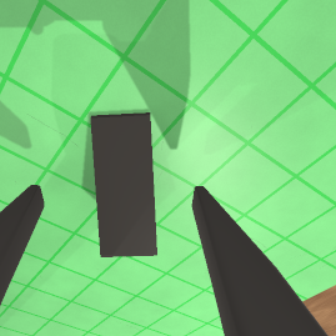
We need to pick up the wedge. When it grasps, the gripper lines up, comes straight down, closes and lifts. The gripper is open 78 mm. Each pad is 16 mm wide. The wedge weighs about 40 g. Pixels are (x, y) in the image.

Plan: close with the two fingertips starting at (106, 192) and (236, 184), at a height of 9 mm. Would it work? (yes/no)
no
